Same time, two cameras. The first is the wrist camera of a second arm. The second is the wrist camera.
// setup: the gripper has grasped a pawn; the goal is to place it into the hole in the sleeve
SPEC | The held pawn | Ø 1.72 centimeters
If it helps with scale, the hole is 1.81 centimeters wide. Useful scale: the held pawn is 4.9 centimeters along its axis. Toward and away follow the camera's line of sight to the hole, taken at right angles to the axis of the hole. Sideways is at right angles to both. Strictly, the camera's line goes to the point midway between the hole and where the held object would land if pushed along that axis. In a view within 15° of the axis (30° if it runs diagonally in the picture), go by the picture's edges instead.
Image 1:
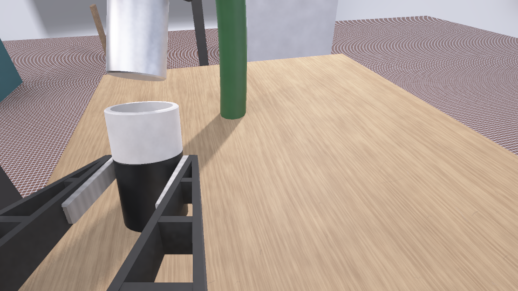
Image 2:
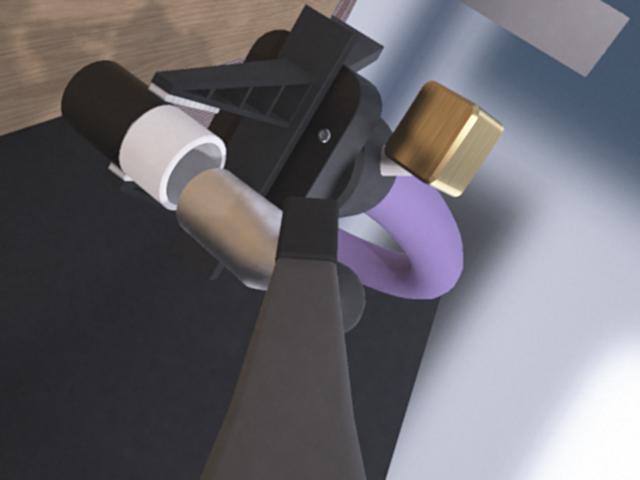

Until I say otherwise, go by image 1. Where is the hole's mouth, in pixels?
(142, 106)

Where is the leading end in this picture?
(137, 77)

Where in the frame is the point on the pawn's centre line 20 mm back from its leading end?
(139, 11)

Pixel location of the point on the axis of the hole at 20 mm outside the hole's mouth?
(133, 38)

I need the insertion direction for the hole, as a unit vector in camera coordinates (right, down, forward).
[0.00, 0.95, 0.31]

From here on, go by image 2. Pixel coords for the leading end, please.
(206, 200)

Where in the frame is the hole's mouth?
(194, 174)

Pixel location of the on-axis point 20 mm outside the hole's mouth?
(253, 220)

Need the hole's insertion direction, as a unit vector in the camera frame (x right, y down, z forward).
[-0.75, -0.57, 0.34]

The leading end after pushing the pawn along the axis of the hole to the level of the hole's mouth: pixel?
(182, 180)

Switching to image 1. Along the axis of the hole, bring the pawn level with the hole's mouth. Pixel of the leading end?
(141, 104)

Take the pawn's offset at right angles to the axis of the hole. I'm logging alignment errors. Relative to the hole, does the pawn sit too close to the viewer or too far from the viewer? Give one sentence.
It sits too far from the viewer.

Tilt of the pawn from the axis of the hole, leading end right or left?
left

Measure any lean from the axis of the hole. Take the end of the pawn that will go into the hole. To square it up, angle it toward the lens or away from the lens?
Away from the lens

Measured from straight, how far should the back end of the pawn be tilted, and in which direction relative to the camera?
10°, toward the camera
